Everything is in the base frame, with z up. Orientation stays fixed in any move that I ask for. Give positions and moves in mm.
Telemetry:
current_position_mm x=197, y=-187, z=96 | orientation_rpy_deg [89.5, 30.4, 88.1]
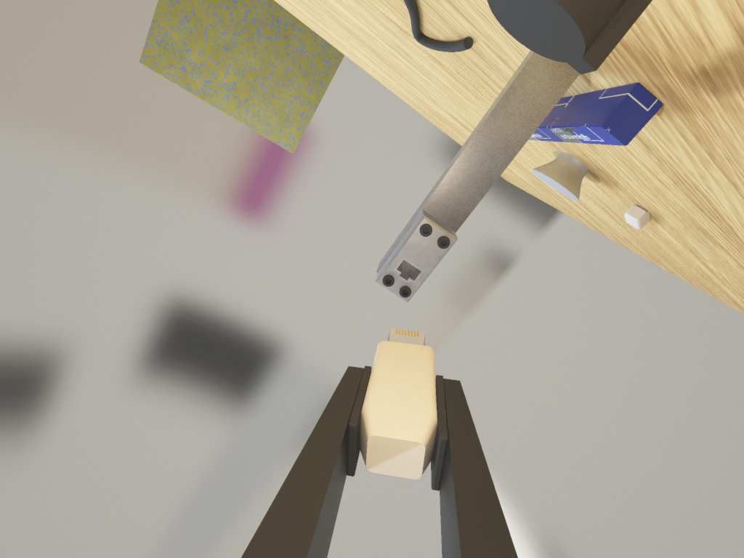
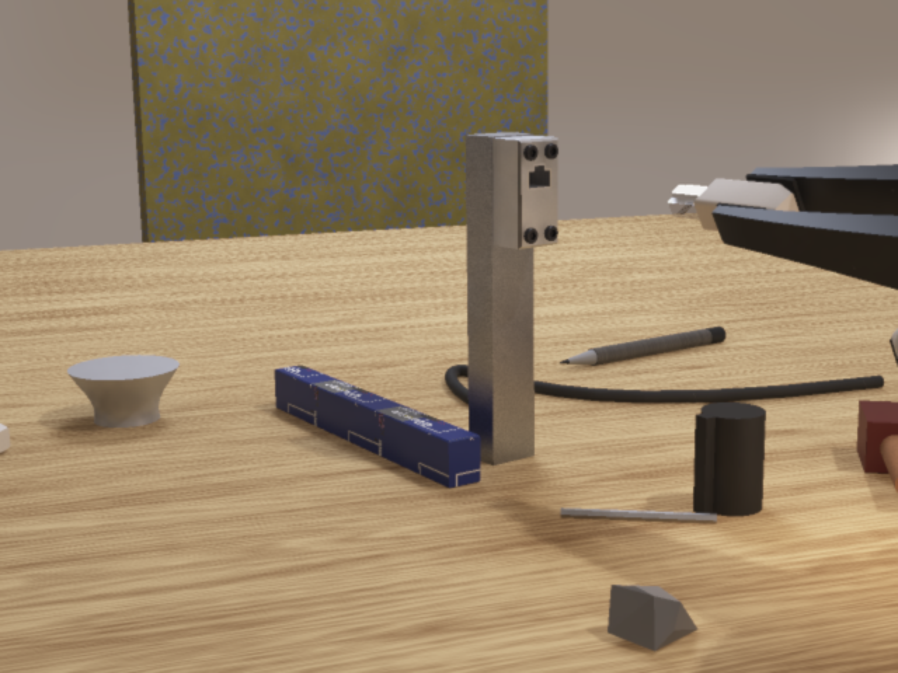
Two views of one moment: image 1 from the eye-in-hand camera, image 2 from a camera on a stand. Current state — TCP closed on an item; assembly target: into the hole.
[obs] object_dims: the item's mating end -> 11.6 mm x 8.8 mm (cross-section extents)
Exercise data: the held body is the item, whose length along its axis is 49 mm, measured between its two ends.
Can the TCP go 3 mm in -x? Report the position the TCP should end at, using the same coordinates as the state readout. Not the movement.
x=194, y=-187, z=96
